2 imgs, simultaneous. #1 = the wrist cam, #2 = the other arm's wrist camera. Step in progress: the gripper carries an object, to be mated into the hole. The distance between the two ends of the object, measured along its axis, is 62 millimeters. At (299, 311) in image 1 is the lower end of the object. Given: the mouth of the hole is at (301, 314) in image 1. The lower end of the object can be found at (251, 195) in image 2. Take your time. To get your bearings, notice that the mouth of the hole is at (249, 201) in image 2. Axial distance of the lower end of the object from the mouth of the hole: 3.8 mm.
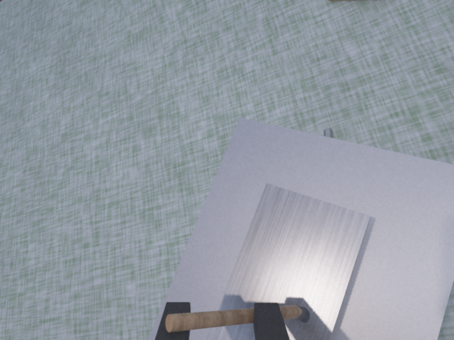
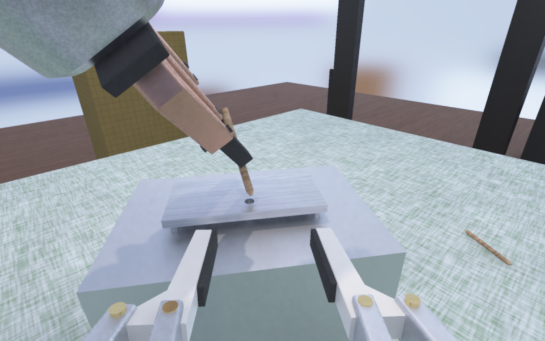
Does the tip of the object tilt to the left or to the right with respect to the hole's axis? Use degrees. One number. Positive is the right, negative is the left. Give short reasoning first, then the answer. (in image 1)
Tip at (299, 311)
50 mm back along its center line: (200, 320)
If it were straight, that would be at (268, 322)
The difference has a component of 76.2 px to the left
At about 2.97 px/mm, that's 76.2 / 2.97 = 25.7 mm
Its rear end leans asin(25.7 / 50) = 31° that way, so its tip points to the right
Answer: +31
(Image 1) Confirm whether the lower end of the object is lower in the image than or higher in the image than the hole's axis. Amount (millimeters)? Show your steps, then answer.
Tip at (299, 311), hole at (301, 314)
Gap along the axis ≈ 3.8 mm
Pushed straight in, it lands at (301, 310)
Its miss has a component of 4.3 px toward the top of the picture
Scale that way ≈ 2.52 px/mm
Offset = 4.3 / 2.52 = 1.7 mm
Answer: higher, 1.7 mm
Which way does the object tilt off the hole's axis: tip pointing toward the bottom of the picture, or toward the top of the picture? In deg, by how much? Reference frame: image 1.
up, 1 deg
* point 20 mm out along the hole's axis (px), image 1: (292, 318)
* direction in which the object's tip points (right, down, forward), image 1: [0.81, 0.18, 0.56]
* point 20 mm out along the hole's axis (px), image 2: (247, 174)
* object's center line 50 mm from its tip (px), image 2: (229, 125)
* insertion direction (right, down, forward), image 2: [0.01, 0.90, 0.43]
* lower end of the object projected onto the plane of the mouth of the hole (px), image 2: (251, 200)
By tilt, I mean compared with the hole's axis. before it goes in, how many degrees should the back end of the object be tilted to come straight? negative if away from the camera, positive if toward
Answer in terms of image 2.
+28°
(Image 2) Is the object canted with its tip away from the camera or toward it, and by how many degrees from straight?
Tip toward the camera, 28°
